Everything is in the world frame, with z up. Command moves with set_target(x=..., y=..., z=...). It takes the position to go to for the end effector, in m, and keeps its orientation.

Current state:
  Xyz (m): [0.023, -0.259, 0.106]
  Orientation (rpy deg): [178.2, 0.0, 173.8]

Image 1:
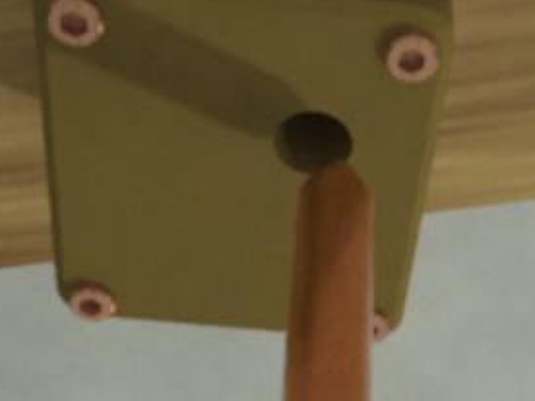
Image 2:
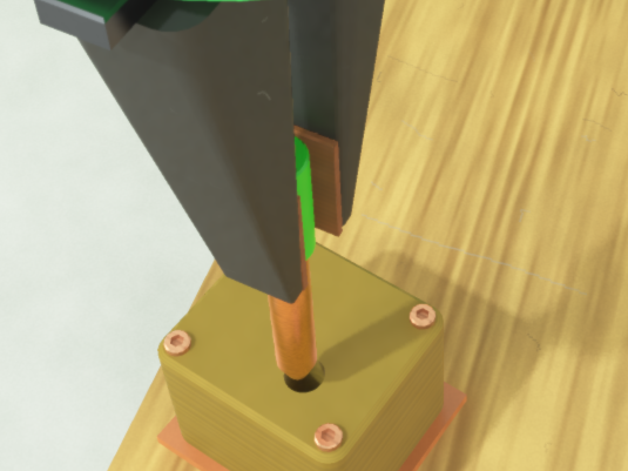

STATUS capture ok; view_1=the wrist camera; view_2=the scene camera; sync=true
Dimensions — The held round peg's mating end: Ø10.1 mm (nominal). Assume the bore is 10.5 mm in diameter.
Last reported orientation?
[178.2, 0.0, 173.8]

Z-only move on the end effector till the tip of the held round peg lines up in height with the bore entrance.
set_target(x=0.023, y=-0.259, z=0.099)

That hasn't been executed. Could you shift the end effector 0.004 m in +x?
set_target(x=0.027, y=-0.259, z=0.106)
